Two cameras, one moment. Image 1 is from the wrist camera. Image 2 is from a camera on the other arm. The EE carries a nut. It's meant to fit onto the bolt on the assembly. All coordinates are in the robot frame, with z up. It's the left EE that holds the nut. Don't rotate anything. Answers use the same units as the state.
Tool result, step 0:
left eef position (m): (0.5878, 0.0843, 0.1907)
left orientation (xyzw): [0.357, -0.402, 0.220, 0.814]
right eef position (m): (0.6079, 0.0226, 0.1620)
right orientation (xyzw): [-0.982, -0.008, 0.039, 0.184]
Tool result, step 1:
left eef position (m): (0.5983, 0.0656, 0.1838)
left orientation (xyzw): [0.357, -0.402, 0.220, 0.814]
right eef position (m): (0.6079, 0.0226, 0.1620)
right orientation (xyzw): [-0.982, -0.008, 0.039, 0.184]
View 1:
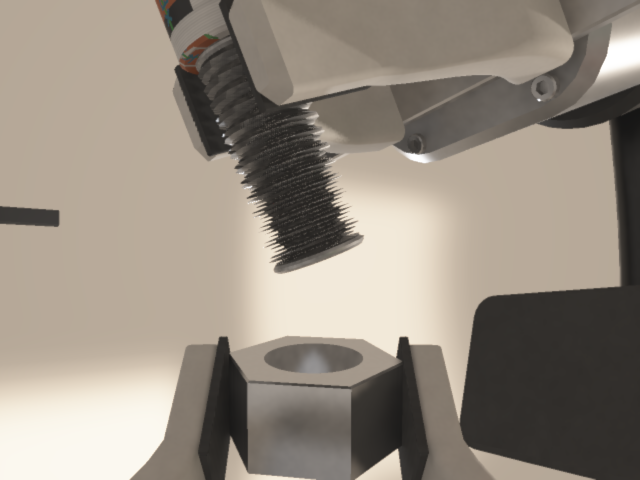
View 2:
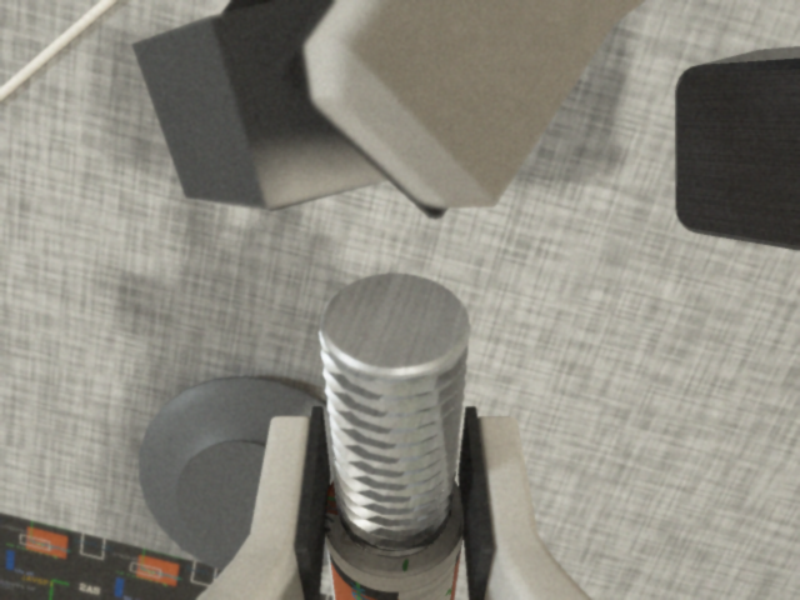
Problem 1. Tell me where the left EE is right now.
(0.5983, 0.0656, 0.1838)

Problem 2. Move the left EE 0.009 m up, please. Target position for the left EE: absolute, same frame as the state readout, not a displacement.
(0.5983, 0.0656, 0.1928)
